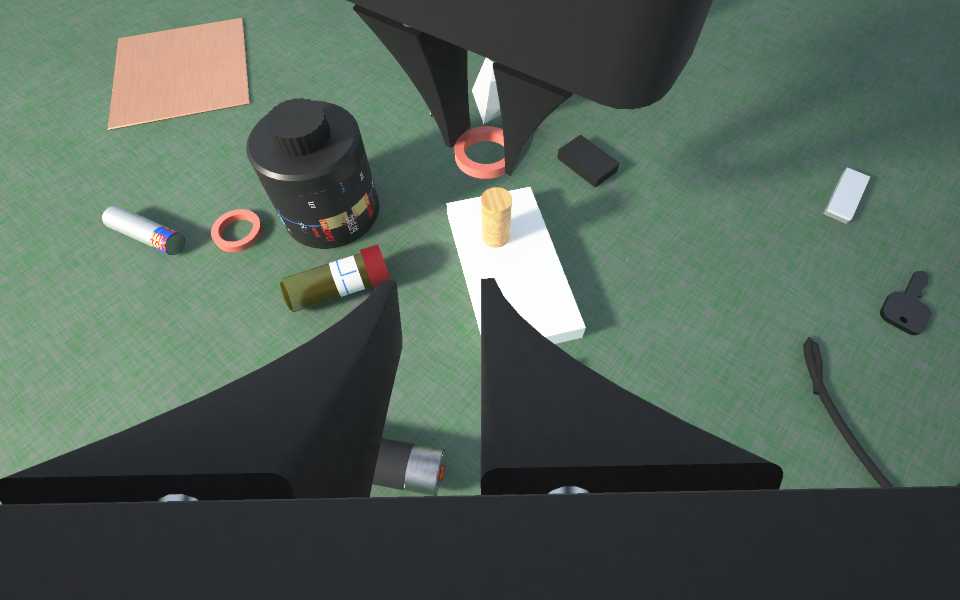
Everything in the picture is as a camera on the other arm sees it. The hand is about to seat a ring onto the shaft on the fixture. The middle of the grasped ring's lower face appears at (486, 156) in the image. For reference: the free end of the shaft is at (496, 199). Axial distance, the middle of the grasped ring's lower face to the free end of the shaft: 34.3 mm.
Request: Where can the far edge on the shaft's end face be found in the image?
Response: (496, 187)

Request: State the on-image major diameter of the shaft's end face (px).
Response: 31 px

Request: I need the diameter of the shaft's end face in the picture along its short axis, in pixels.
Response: 24 px

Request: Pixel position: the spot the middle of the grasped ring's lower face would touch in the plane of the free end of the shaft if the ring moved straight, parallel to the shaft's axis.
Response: (486, 204)

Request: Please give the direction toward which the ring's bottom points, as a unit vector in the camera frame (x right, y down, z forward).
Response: [0.02, 0.52, 0.85]

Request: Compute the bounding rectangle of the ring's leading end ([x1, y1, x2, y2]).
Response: [455, 134, 517, 179]

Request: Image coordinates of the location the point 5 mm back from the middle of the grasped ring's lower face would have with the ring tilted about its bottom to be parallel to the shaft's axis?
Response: (486, 148)

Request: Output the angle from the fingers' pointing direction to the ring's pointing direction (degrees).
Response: 7.2 degrees

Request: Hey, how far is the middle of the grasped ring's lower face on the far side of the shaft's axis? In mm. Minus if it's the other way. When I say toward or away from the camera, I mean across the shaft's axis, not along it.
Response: -3.6

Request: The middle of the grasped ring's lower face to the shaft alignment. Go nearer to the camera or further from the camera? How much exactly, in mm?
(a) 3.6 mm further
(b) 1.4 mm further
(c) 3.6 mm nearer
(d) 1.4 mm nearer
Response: a

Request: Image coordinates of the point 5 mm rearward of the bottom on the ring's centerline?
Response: (486, 148)

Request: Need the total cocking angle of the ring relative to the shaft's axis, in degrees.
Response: 1.5 degrees
